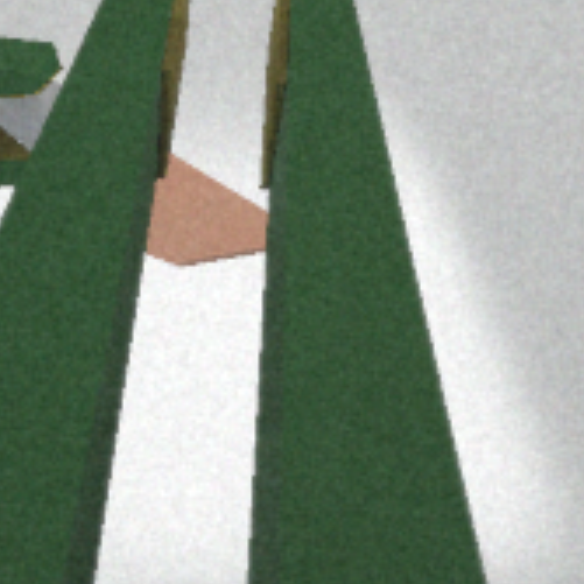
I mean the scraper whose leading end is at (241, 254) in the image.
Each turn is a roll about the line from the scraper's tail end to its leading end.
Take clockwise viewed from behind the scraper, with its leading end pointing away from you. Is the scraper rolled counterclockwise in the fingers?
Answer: Yes

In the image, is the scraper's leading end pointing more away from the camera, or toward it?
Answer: Toward

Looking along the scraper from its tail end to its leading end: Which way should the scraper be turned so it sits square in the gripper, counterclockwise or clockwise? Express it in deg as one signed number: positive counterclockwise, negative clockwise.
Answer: -16

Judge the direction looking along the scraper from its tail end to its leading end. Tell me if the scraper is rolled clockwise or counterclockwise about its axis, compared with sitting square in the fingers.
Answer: Counterclockwise
